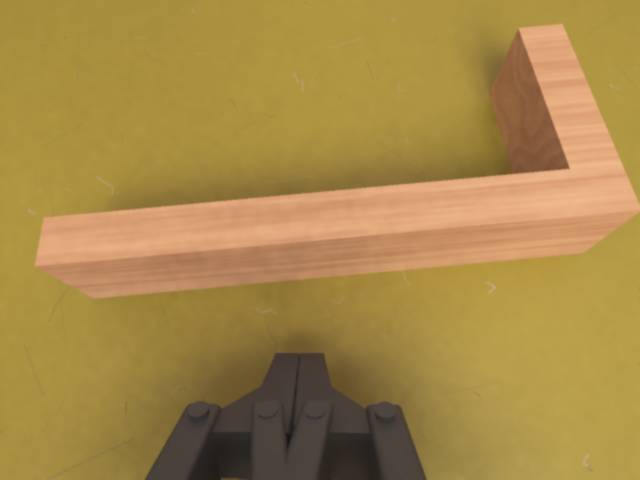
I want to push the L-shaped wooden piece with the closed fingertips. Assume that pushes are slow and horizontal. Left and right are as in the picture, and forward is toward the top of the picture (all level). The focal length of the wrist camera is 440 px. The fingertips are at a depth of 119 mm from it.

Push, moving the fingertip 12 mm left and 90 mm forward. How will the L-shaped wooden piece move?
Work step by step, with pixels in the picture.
The push goes from [300, 374] to [270, 109].
In the picture, it goes mostly up.
The center of mass is at [392, 206]. Projected to the push's height, it's at [391, 210].
The push's line passes left of the center of mass.
Pushing up, left of the center of mass, turns it clockwise.
Answer: It slides, and turns clockwise by about 40° (seen from above).
